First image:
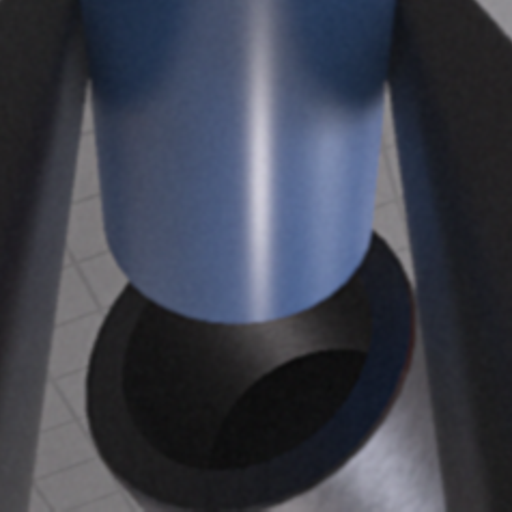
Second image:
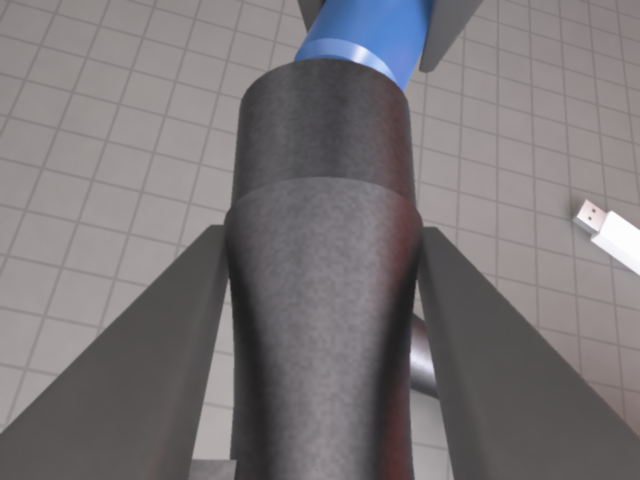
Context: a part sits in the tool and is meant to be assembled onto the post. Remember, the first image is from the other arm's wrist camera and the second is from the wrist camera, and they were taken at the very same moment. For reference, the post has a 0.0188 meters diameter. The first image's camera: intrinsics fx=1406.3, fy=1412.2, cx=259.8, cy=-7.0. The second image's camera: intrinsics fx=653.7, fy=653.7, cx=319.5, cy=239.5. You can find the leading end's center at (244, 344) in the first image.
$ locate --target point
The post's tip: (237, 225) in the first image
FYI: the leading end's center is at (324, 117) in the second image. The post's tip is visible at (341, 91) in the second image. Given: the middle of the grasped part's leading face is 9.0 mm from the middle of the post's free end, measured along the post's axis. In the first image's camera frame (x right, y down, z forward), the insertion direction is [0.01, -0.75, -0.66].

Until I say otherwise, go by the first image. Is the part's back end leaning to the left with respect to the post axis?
No
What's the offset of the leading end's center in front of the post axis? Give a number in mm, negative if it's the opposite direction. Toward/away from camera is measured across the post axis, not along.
3.6
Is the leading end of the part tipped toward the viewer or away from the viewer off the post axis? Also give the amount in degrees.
1.2 degrees toward
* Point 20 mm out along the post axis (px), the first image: (237, 385)
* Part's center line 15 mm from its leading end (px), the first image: (311, 444)
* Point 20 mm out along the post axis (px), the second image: (294, 185)
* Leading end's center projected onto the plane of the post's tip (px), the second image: (345, 76)
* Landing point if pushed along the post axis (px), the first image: (244, 267)
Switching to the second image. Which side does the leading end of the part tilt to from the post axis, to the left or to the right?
Left
